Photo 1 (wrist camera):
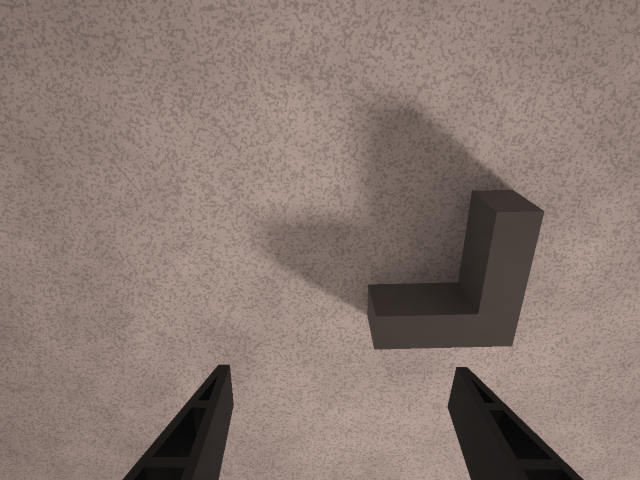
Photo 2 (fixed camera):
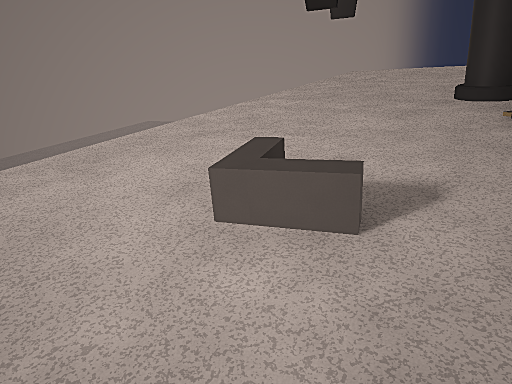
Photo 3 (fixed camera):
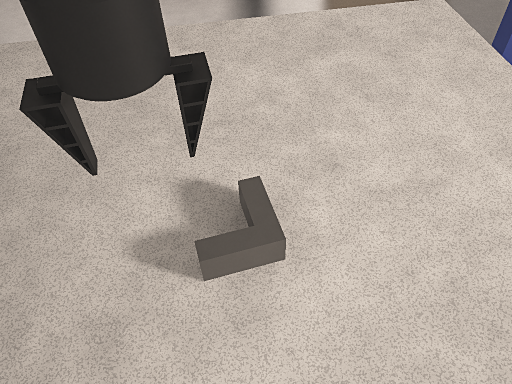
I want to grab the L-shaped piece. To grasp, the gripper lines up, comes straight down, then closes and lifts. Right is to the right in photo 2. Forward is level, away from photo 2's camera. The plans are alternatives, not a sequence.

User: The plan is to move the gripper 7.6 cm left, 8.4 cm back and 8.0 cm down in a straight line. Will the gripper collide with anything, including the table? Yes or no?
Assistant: Yes

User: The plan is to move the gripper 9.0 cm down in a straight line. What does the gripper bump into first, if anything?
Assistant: Nothing

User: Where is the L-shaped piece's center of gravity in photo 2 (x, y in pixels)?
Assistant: (273, 182)
